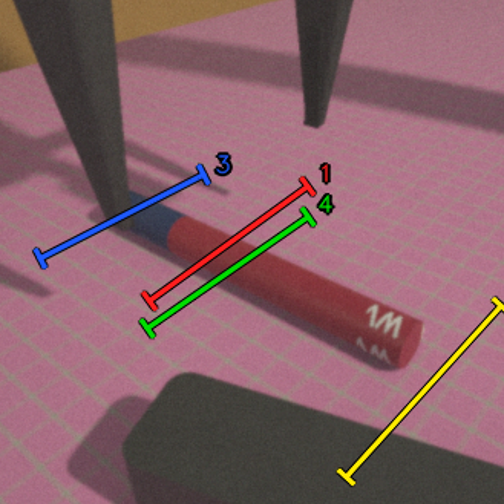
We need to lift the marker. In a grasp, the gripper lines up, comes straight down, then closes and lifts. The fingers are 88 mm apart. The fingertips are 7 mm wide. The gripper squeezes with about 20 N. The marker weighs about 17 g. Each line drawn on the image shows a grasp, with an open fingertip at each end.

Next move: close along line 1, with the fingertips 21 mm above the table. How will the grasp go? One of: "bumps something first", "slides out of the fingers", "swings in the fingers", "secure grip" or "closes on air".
closes on air
